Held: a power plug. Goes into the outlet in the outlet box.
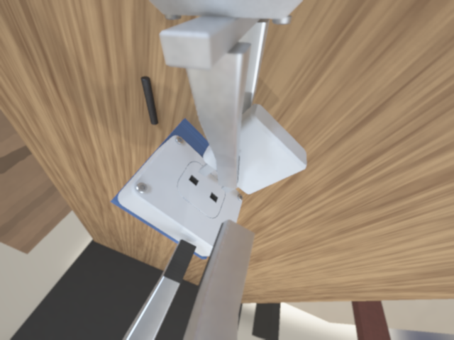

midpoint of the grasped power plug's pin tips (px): (213, 181)
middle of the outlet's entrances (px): (204, 189)
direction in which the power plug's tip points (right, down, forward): [-0.61, 0.41, 0.68]
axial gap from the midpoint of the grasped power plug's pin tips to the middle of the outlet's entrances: 9.1 mm
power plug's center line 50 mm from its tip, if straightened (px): (270, 156)
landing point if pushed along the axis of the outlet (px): (206, 184)

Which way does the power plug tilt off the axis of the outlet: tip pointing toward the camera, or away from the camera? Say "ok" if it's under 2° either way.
away

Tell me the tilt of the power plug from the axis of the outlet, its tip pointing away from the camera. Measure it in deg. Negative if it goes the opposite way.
4

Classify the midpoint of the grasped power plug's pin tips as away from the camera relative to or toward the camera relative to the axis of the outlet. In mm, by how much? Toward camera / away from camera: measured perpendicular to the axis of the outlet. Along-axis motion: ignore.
away, 3.7 mm

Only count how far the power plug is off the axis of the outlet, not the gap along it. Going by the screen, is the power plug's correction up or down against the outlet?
The correction is down on the screen.

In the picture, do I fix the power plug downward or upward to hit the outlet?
Fix it downward in the picture.

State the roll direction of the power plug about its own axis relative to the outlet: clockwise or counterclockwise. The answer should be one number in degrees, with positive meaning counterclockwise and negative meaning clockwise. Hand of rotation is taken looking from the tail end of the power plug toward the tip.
1

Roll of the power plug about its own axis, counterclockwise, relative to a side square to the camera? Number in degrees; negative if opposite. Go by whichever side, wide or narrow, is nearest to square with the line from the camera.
27

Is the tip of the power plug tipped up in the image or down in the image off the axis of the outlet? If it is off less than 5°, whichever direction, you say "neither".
down

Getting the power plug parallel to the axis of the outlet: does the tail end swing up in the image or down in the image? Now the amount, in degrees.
down, 7°
